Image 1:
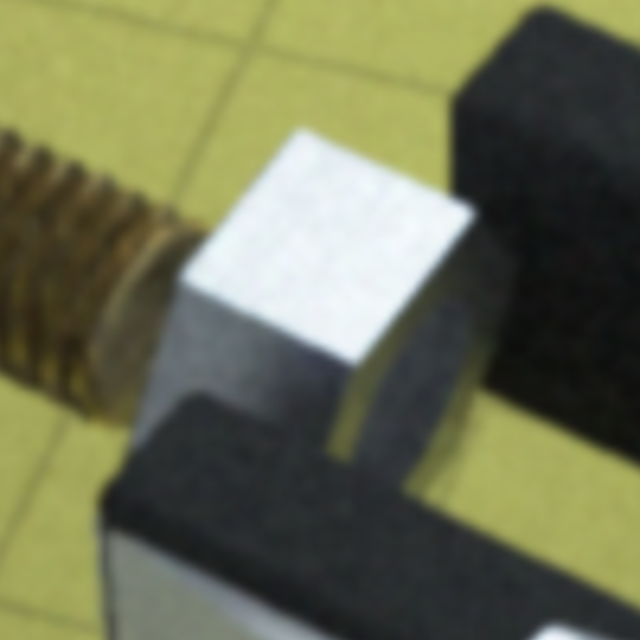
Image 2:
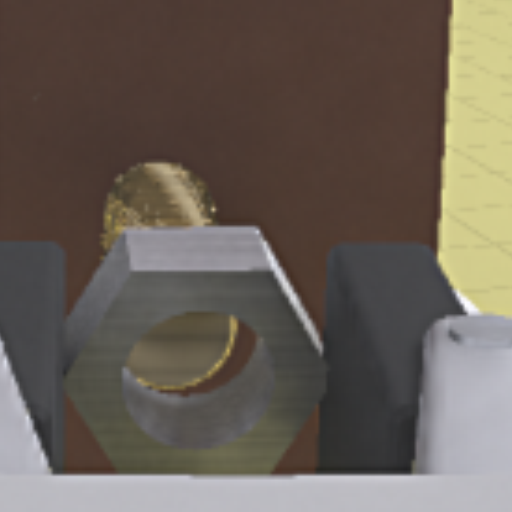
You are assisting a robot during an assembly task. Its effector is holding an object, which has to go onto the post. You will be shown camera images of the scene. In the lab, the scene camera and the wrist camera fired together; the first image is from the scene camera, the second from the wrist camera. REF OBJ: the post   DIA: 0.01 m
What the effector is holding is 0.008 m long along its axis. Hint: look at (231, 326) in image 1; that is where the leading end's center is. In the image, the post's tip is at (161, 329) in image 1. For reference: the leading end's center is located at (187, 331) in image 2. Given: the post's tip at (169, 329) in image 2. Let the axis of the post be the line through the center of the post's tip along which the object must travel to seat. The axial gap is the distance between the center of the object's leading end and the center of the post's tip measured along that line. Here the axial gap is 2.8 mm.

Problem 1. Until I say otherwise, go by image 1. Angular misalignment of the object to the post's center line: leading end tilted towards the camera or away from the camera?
Towards
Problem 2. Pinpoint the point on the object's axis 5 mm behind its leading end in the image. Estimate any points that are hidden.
(334, 375)
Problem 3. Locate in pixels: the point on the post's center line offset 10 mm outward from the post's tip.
(360, 427)
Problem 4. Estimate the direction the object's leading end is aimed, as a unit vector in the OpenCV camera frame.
[-0.83, -0.43, 0.36]
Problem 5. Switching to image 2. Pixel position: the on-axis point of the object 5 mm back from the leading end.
(193, 360)
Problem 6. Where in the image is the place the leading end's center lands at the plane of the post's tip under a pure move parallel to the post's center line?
(185, 318)
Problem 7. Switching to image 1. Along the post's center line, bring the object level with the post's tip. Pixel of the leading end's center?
(176, 299)
